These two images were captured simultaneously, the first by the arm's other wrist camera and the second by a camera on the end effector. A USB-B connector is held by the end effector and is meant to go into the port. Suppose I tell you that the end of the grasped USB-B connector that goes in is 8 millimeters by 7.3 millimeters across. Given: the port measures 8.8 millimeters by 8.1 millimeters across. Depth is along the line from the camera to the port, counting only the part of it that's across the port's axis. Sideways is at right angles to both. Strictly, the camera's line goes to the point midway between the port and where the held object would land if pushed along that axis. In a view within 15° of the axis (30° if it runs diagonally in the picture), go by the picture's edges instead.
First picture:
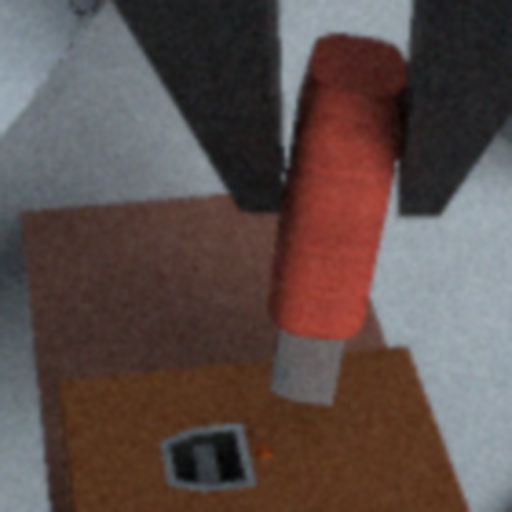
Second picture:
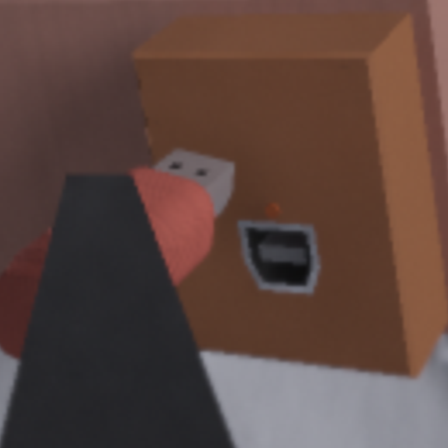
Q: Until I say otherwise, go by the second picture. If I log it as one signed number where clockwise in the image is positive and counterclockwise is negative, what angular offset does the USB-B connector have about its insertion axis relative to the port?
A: 13°
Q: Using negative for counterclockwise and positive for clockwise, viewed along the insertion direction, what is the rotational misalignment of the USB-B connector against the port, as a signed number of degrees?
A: +13°
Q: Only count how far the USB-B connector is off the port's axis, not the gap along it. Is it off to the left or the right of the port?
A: left
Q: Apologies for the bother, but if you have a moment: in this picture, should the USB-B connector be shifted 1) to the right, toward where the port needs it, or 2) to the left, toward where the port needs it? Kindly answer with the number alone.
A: 1
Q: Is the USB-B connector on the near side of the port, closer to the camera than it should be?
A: Yes
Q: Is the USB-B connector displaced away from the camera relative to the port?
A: No
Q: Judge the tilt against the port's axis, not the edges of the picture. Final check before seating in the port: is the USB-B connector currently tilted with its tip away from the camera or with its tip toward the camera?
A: It is tilted with its tip 6° away from the camera.
